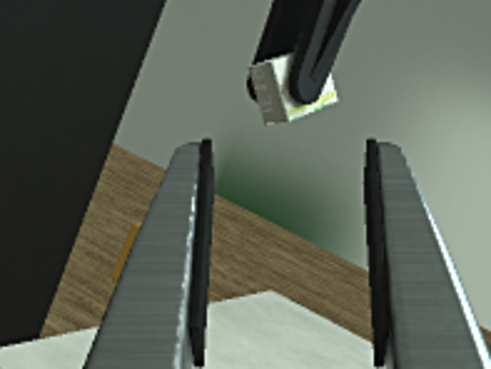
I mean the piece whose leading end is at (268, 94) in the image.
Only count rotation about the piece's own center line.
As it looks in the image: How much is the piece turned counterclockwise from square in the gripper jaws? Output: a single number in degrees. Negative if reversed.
9
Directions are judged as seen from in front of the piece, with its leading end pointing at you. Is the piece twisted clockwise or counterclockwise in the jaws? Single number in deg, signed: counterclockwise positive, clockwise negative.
9
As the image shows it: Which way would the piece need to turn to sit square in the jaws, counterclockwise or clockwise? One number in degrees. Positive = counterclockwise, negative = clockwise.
-9
